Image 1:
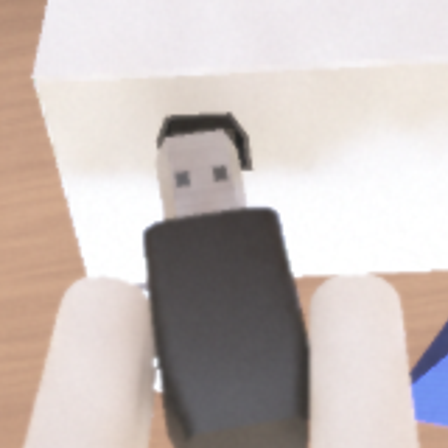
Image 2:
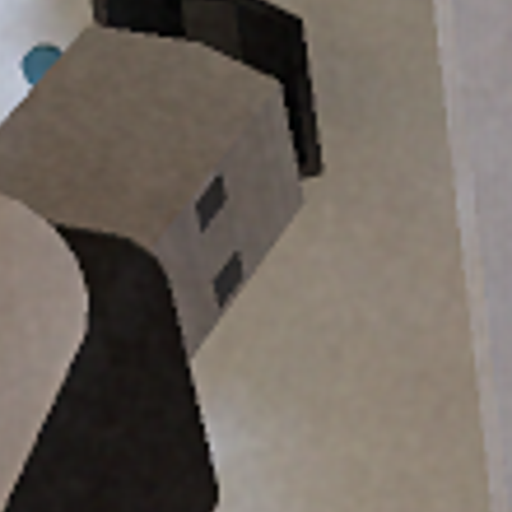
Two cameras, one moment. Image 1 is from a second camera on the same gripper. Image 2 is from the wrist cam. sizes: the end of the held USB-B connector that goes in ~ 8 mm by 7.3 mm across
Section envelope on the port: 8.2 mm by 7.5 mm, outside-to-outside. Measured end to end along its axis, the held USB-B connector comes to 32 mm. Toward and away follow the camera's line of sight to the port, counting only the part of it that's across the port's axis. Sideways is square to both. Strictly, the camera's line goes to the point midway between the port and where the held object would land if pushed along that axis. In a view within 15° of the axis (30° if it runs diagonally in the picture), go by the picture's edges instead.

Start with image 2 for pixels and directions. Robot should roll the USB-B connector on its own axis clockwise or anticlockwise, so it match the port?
anticlockwise

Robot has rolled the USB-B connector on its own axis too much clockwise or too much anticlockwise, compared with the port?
clockwise

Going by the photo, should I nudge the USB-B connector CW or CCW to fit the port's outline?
Nudge it 3° CCW.

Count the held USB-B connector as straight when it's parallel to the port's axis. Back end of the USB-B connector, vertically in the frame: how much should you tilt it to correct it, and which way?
7°, up

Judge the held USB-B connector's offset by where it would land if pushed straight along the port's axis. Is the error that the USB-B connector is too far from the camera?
No

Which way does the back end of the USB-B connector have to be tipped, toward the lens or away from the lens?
Toward the lens

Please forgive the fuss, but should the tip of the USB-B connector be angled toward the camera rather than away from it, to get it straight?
No

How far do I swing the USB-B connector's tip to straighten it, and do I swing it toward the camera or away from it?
8°, away from the camera
